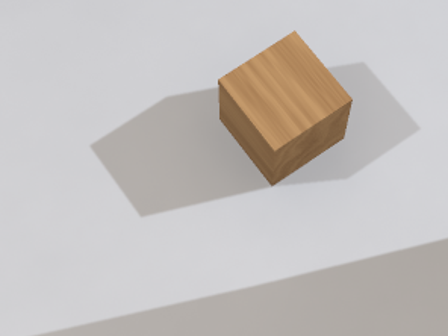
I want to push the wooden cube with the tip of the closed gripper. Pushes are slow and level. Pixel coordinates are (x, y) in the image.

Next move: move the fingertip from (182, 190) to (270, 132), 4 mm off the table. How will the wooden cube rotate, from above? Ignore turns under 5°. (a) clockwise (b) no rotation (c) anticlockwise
b
